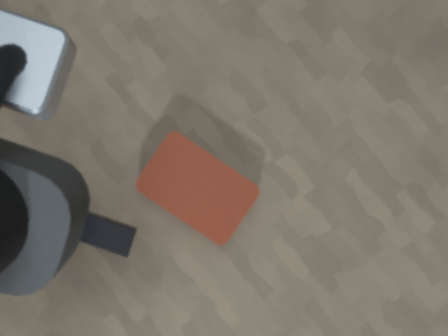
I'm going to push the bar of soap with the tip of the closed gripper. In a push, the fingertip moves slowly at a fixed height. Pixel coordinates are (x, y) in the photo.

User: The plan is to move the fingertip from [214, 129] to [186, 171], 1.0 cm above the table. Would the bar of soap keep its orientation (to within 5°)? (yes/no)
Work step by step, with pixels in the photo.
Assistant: In the photo, it goes mostly down.
The center of mass is at [197, 188].
The push's line passes left of the center of mass.
Pushing down, left of the center of mass, turns it counterclockwise.
Answer: no
